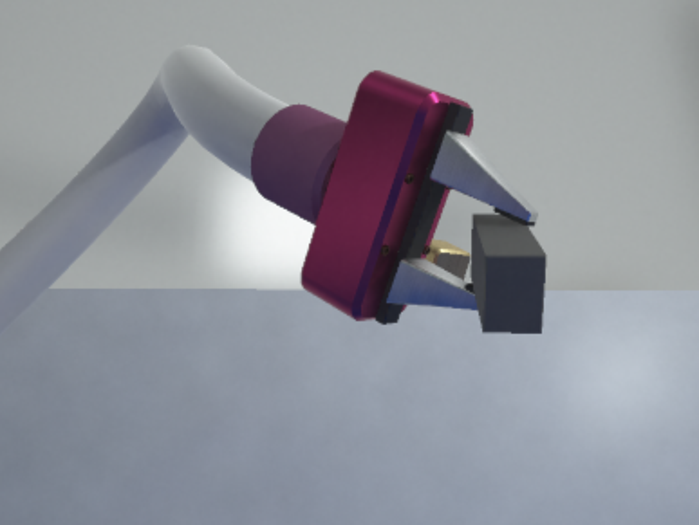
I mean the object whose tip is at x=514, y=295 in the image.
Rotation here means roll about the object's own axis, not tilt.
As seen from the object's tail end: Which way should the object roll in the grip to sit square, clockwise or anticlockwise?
Anticlockwise
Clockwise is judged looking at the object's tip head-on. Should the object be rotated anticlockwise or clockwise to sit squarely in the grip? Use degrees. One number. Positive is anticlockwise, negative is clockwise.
-19
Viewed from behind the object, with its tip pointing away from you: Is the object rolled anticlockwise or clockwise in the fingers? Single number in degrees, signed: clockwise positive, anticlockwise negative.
+19
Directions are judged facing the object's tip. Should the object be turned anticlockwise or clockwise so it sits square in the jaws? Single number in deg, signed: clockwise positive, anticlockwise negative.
+19
